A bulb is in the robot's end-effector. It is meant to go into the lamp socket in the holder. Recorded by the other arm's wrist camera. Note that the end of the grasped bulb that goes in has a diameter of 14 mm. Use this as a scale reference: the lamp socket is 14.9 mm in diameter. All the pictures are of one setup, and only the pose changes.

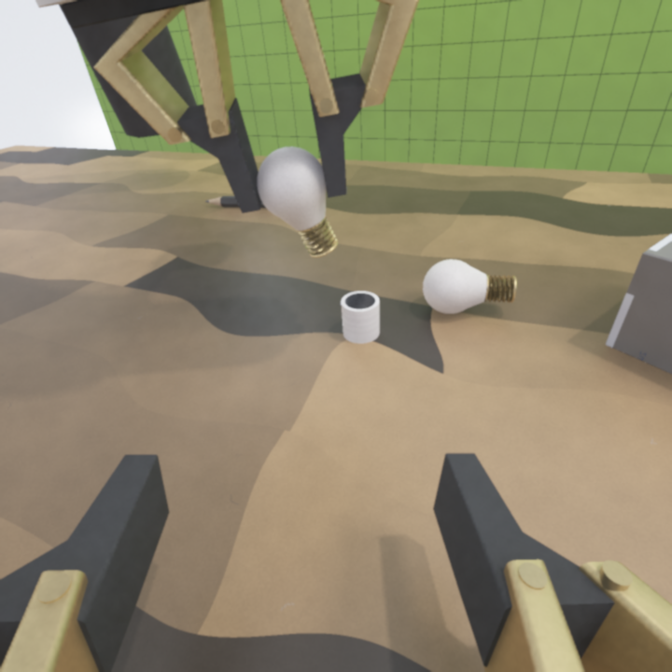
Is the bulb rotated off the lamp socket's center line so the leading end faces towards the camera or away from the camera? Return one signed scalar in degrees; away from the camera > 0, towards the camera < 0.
0
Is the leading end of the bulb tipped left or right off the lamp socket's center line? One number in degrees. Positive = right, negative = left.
20
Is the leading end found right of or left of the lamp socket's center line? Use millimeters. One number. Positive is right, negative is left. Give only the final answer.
-15
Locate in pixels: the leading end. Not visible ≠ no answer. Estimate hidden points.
(324, 249)

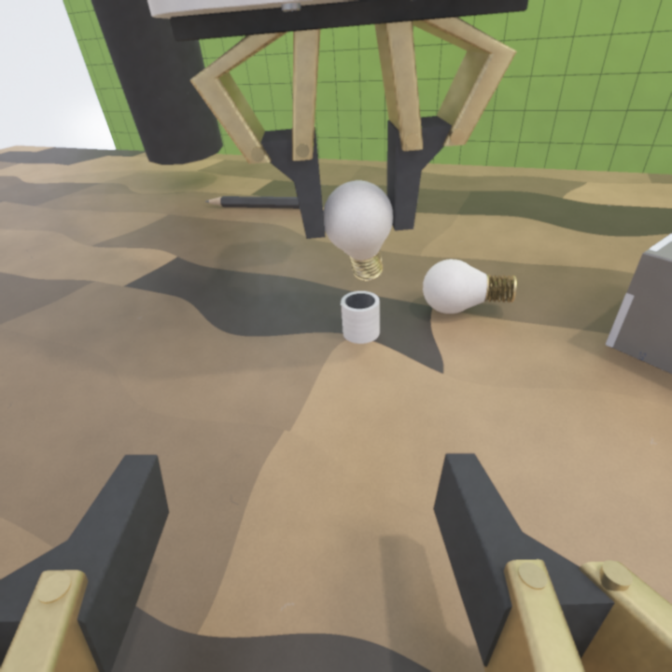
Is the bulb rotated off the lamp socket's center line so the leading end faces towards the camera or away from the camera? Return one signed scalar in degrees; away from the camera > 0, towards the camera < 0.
20
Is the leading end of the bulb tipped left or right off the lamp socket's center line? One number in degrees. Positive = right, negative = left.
7
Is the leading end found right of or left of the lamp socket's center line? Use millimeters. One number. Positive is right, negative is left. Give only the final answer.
4
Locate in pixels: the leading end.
(368, 270)

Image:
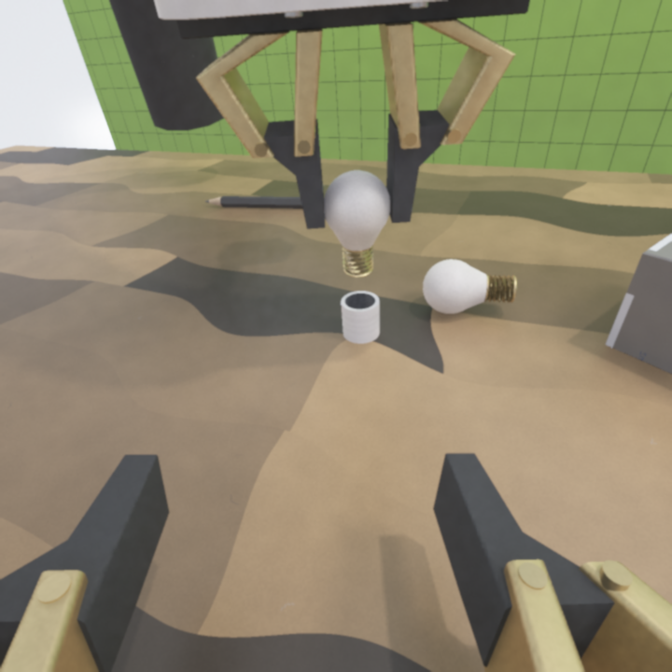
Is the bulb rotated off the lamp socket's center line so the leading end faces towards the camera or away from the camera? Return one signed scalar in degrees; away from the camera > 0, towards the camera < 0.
5
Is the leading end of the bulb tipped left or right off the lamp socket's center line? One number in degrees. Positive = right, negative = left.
-1
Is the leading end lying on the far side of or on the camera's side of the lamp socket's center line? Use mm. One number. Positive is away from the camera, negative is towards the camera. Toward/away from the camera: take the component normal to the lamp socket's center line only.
2
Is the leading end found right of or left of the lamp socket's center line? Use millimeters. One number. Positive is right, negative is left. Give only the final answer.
0
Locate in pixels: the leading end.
(358, 269)

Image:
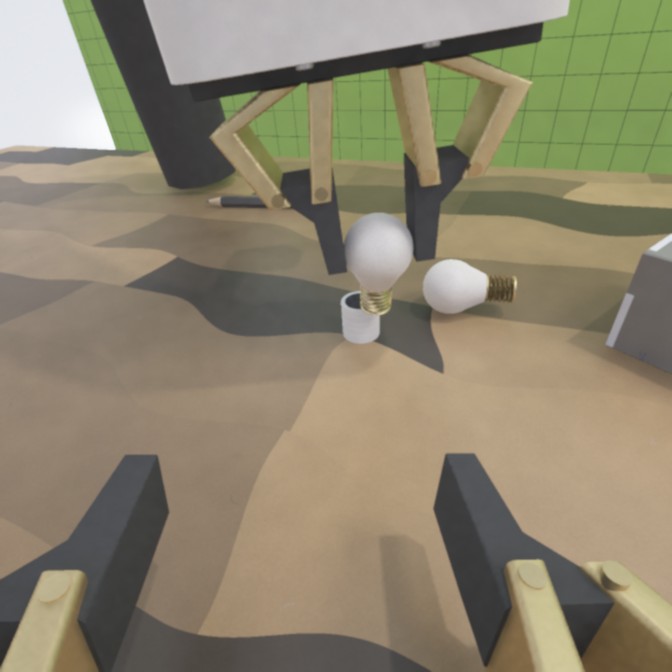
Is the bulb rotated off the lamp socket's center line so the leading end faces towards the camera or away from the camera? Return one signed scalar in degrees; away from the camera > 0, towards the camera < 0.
10
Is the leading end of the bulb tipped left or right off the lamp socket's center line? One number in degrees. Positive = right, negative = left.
-2
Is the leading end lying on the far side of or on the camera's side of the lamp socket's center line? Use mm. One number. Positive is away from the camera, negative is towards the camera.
-11
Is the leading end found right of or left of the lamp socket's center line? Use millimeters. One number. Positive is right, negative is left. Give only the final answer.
7
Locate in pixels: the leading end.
(375, 305)

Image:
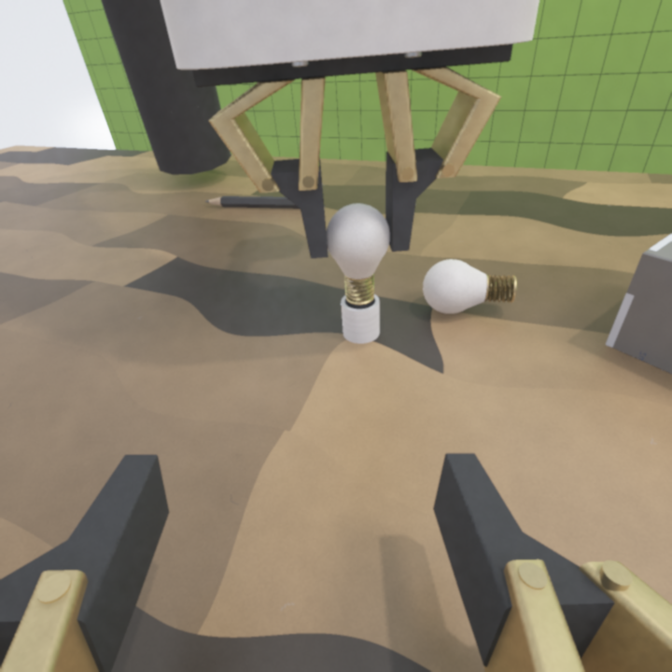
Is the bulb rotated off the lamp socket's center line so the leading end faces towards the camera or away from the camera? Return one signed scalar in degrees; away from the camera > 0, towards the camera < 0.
0
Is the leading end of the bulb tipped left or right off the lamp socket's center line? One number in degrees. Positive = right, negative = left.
0
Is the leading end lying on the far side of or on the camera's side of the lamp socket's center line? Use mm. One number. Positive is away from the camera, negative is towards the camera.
0
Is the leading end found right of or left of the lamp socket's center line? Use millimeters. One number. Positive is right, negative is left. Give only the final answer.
0
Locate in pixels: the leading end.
(359, 297)

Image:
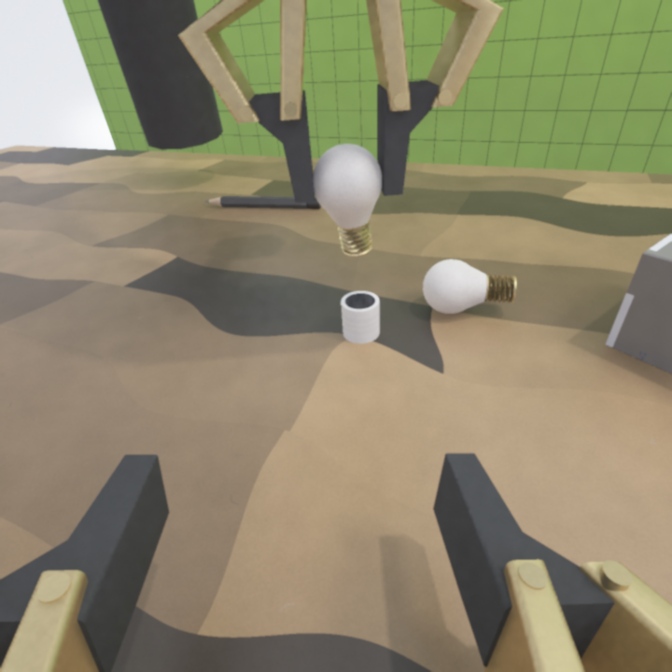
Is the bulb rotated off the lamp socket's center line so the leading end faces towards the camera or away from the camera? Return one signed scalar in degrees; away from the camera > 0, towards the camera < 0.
6
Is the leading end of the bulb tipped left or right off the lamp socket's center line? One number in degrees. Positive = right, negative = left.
6
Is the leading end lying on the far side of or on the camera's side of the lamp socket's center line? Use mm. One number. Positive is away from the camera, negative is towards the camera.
2
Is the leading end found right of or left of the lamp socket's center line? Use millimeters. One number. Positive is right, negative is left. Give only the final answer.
0
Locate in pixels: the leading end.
(357, 248)

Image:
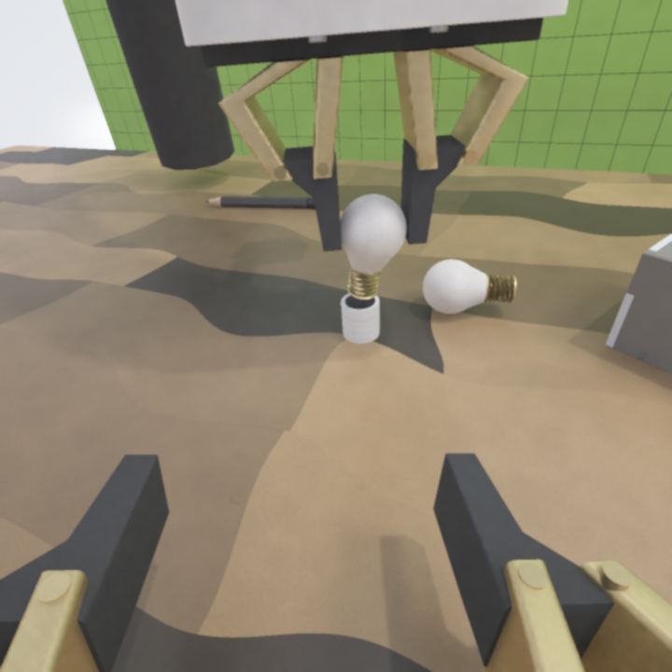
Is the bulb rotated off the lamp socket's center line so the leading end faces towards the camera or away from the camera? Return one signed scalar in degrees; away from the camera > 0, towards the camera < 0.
2
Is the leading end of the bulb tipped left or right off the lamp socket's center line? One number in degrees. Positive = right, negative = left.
-10
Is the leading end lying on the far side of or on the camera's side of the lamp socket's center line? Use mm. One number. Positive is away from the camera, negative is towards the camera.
-5
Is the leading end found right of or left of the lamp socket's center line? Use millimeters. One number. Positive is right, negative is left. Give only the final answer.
1
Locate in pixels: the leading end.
(362, 291)

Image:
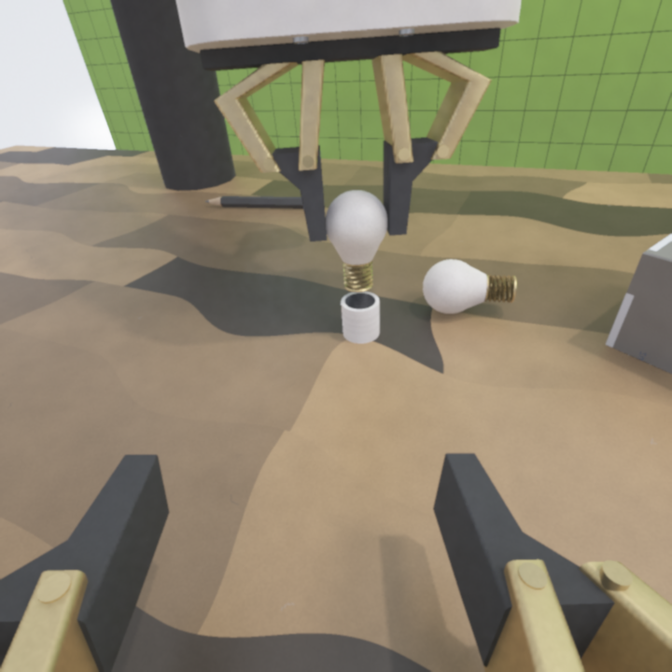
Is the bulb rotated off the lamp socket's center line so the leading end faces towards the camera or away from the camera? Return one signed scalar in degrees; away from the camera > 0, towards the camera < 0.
-6
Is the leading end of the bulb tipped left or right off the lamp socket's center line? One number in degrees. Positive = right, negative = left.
0
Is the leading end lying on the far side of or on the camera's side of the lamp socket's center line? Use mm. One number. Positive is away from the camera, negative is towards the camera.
4
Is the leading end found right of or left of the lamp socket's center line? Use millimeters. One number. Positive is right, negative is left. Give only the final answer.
0
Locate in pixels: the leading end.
(358, 286)
